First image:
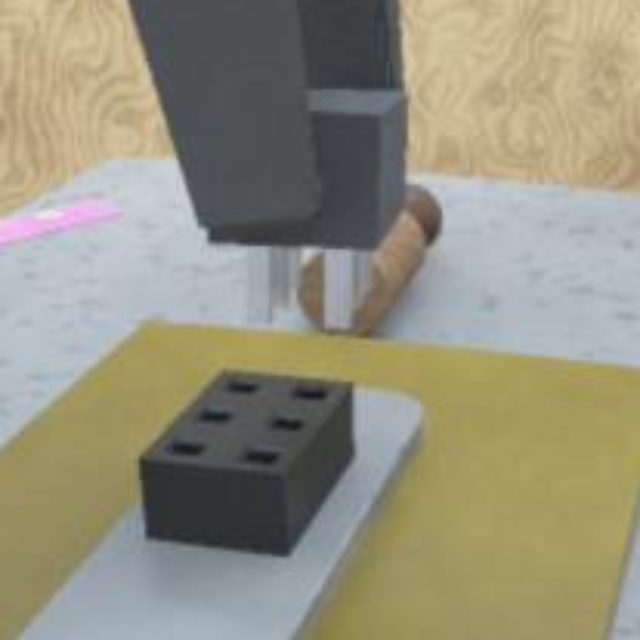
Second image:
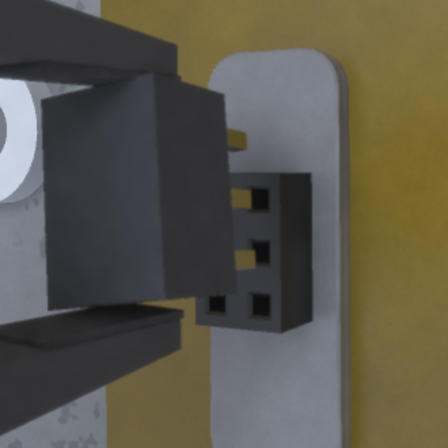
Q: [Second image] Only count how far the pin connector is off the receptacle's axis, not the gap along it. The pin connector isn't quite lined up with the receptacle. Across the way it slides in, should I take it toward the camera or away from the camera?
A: away
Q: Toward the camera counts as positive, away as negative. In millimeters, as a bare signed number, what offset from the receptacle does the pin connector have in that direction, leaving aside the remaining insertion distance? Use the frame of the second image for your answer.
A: 8.6
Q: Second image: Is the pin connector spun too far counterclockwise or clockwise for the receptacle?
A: Counterclockwise
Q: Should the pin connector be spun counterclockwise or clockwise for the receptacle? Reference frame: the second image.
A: Clockwise
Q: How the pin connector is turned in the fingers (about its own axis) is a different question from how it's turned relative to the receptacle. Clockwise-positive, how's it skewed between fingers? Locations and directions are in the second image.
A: -8°
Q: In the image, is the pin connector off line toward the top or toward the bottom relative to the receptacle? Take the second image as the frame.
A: Toward the top
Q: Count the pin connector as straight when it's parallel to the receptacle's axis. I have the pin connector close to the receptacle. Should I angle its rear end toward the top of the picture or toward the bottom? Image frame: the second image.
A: Bottom
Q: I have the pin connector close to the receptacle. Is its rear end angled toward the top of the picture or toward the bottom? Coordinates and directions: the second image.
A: Top
